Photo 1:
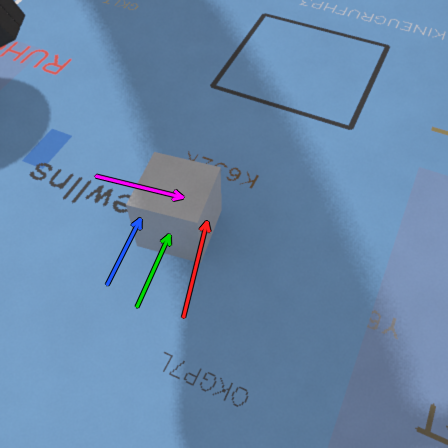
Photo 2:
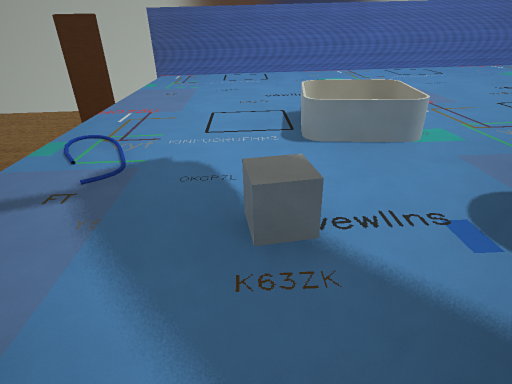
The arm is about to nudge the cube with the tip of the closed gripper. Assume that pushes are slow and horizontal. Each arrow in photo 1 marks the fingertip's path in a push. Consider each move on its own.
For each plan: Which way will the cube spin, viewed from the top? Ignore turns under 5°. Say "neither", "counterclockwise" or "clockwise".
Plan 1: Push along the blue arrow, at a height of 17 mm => clockwise
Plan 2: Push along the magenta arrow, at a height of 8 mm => clockwise
